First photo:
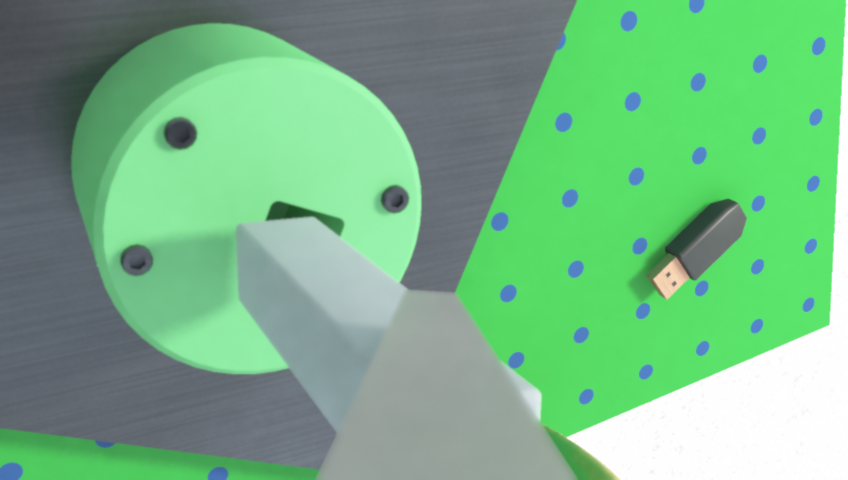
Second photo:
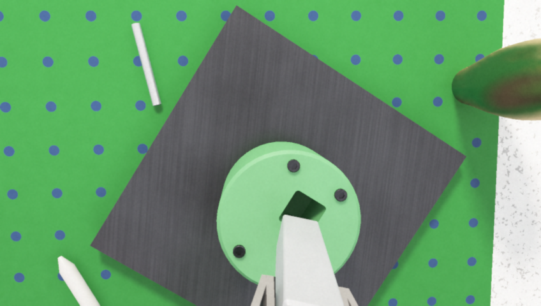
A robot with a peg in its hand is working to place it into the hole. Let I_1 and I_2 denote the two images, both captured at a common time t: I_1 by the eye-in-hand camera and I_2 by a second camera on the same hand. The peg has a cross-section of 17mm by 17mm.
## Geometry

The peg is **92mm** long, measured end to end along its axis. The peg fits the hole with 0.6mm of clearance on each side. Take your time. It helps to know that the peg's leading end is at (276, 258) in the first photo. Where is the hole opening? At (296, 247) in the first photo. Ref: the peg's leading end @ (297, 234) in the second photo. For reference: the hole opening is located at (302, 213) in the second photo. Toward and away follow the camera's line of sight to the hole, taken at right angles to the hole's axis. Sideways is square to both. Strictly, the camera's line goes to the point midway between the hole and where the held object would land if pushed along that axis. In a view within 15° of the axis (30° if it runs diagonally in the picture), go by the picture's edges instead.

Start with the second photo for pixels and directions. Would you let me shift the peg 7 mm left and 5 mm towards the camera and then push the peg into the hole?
Not yet. That move goes the wrong way. Tilt the peg's tail end 4.3° right and 2.6° away from the camera, pivoting on its tip. Roll it 20.6° clockwise, as seen from its tail end. Move the peg 7 mm right and 5 mm towards the camera. Then push it straight in.
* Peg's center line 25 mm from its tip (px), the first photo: (313, 295)
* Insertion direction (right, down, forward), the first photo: [-0.41, -0.34, 0.85]
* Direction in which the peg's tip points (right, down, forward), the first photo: [-0.41, -0.25, 0.88]
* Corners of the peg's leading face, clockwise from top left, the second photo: (285, 216), (315, 222), (309, 252), (278, 246)
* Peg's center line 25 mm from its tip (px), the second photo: (299, 252)
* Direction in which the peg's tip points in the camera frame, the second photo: [0.03, -0.10, 0.99]
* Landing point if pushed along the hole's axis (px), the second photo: (294, 227)
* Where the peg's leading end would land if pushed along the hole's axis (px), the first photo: (262, 239)
